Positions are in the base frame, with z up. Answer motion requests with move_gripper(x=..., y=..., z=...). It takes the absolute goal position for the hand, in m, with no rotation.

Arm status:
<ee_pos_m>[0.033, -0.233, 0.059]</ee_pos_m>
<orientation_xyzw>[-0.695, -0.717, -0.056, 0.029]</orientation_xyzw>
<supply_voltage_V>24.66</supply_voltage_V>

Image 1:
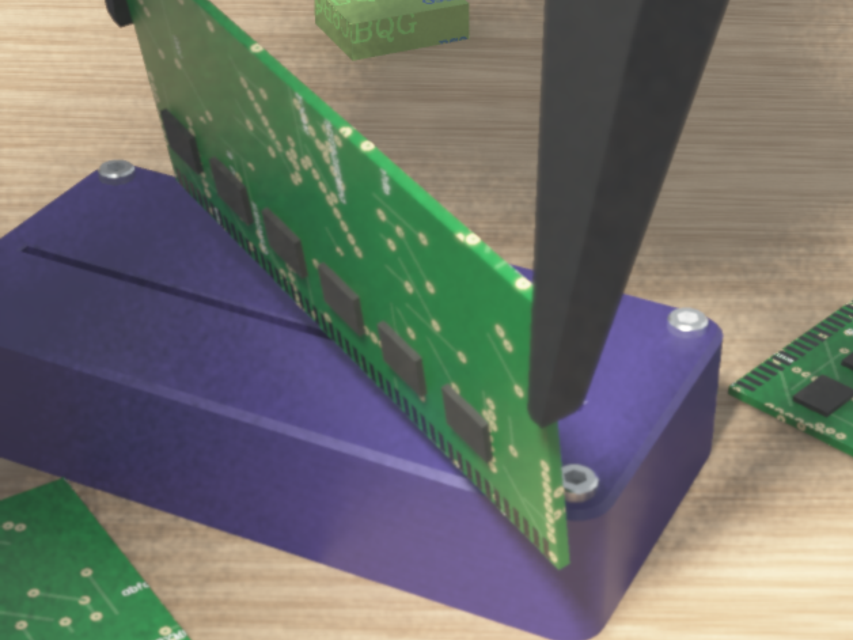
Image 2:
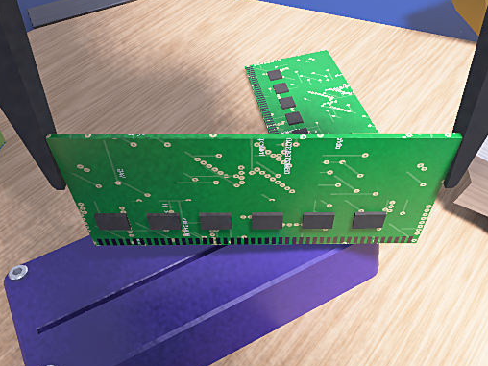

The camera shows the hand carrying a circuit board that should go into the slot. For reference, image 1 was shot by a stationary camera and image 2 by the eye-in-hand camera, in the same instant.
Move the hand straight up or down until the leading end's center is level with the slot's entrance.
move_gripper(x=0.033, y=-0.233, z=0.051)
